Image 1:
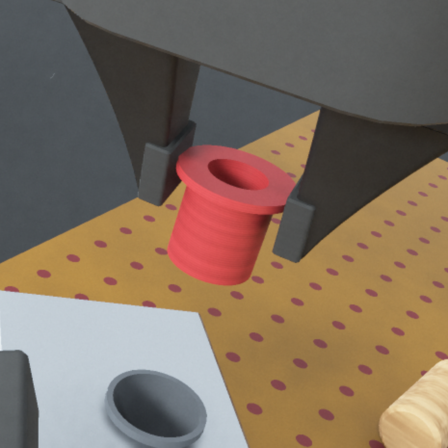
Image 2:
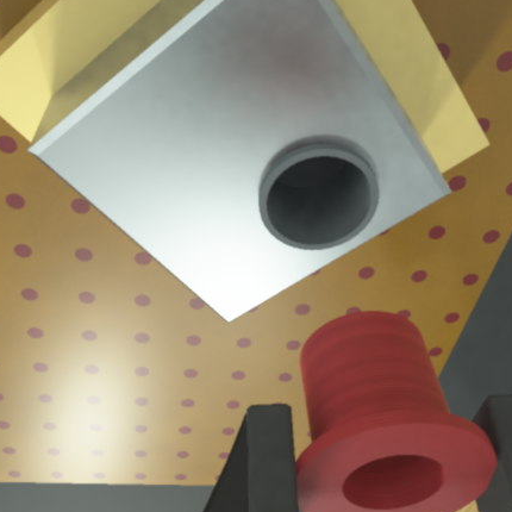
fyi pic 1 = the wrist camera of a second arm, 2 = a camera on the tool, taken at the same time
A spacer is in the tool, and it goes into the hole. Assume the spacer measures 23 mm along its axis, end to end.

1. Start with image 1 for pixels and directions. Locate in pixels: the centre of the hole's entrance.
(156, 404)
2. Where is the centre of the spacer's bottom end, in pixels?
(209, 259)
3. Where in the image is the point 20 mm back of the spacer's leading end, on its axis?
(234, 184)
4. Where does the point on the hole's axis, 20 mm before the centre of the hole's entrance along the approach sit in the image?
(177, 341)
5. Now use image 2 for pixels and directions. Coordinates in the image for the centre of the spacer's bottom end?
(361, 355)
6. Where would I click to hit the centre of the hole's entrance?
(319, 202)
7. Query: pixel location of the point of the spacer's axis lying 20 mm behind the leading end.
(389, 465)
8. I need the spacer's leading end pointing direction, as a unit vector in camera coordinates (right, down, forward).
[-0.06, -0.67, 0.74]
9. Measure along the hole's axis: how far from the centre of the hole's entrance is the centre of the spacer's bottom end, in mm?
44.1 mm
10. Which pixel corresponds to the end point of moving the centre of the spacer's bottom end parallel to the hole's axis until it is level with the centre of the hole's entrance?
(322, 201)
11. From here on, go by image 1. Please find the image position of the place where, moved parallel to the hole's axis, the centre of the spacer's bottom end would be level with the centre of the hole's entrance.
(160, 404)
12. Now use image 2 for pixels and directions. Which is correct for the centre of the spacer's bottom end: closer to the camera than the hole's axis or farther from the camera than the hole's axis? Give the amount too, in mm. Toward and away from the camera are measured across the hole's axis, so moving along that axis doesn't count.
closer, 0.2 mm
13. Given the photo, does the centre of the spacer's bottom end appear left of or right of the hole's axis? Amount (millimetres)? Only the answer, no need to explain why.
right, 0.8 mm
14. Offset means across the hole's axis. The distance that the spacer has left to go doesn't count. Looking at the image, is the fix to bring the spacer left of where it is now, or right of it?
The fix is to bring it left.
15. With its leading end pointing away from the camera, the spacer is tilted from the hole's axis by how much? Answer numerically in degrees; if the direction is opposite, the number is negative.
0
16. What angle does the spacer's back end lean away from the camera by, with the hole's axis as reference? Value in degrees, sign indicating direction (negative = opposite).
0
